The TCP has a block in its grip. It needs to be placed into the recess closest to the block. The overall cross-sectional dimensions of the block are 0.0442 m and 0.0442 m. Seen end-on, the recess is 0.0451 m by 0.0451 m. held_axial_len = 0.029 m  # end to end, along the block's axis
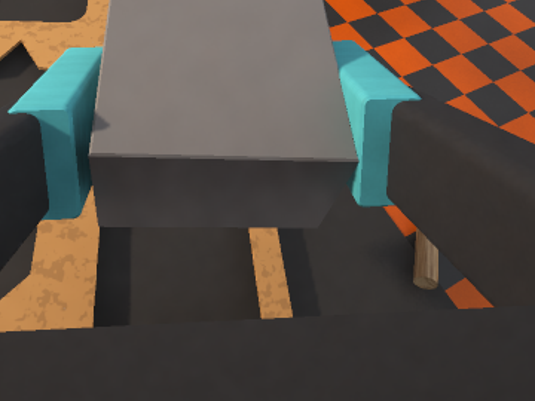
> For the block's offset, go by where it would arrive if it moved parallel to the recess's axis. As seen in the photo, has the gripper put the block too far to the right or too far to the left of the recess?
It has put it too far to the right.
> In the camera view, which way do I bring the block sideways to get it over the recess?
To the left
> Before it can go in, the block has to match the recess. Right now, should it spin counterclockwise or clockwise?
counterclockwise
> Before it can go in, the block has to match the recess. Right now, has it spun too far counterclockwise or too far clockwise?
clockwise
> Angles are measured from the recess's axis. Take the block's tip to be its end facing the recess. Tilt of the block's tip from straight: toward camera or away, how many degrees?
Away, 6°
